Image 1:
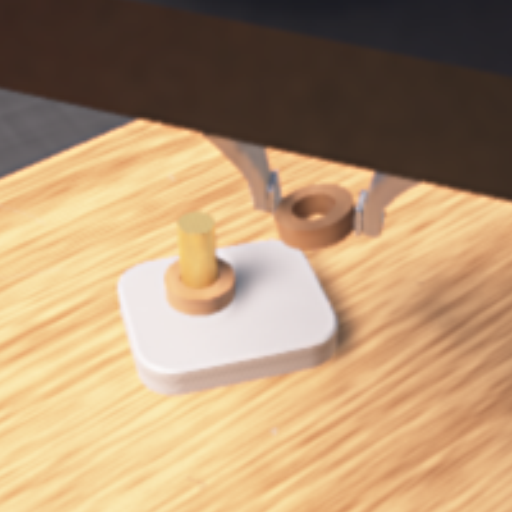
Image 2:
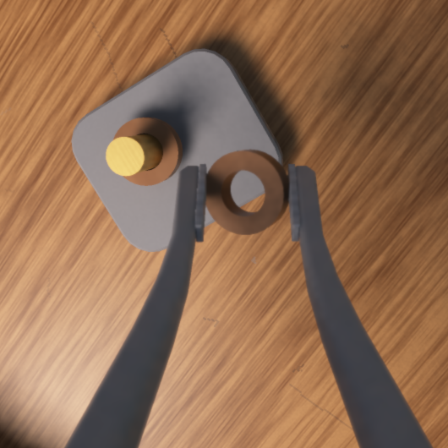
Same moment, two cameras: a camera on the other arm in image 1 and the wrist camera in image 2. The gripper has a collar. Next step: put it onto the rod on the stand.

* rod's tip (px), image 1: [196, 222]
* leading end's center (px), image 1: [318, 227]
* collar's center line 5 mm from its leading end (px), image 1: [313, 206]
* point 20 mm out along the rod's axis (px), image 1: [191, 142]
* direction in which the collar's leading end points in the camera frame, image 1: [0.26, 0.76, 0.60]
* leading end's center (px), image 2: [251, 190]
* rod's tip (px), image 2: [124, 156]
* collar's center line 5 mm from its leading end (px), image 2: [242, 193]
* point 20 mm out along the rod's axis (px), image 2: [89, 164]
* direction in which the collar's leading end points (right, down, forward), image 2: [0.29, -0.18, 0.94]
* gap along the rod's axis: 8 mm
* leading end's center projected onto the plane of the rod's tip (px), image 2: [255, 185]
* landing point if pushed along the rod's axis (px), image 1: [317, 258]
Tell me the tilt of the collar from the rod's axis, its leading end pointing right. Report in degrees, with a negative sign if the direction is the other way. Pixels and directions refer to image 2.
13
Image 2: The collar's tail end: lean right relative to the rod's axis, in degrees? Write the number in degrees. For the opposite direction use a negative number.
-13
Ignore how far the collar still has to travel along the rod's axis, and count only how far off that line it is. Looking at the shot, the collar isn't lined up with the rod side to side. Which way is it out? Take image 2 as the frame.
Right
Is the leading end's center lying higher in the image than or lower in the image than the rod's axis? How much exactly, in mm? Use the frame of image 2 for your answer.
6 mm lower
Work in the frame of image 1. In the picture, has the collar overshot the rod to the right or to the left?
It has overshot to the right.
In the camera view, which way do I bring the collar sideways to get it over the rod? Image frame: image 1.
To the left
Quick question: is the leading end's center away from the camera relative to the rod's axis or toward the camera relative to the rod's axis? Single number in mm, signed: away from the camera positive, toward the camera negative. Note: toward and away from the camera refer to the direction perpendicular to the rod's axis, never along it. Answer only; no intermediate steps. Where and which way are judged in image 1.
-13
